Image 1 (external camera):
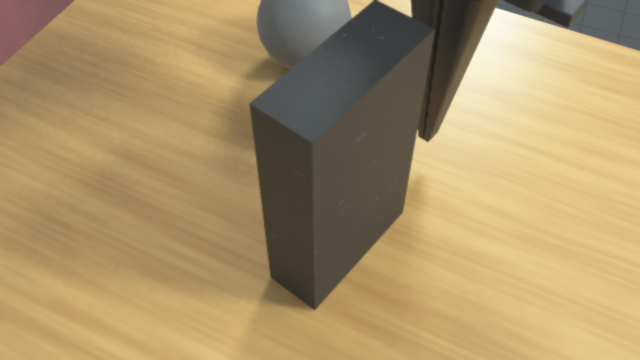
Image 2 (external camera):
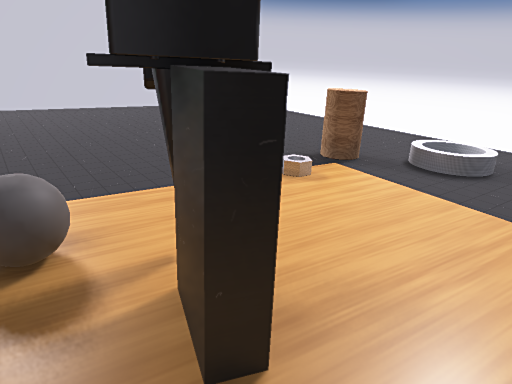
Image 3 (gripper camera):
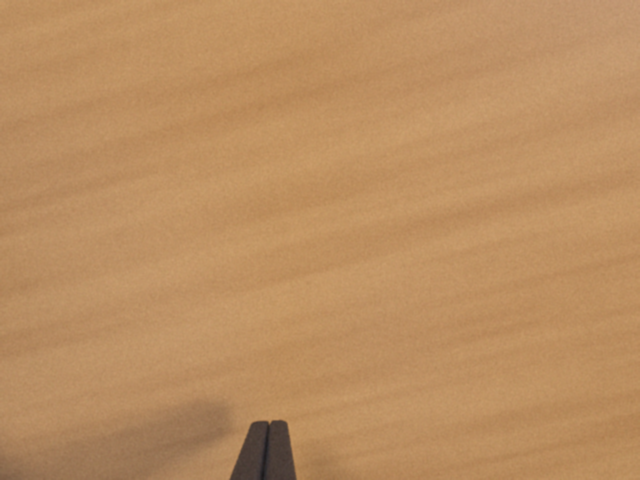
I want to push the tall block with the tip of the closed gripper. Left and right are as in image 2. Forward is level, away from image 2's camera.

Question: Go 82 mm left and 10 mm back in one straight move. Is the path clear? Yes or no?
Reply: No
